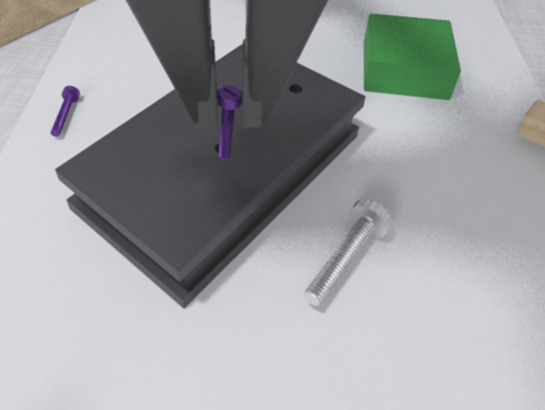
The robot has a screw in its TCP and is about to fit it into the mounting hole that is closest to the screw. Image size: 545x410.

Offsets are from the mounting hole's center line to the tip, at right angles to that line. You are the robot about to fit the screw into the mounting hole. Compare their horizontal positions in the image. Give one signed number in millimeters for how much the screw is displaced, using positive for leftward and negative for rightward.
-0.6 mm
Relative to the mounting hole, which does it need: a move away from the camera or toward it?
away
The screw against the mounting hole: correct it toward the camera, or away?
away
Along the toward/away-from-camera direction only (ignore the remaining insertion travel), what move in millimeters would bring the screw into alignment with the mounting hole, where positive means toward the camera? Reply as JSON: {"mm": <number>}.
{"mm": -9.3}
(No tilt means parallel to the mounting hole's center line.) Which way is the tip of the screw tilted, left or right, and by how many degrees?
Left, 5 degrees
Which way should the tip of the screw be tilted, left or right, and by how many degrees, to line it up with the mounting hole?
Right, 5 degrees
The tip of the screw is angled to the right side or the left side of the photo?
It is angled to the left side.
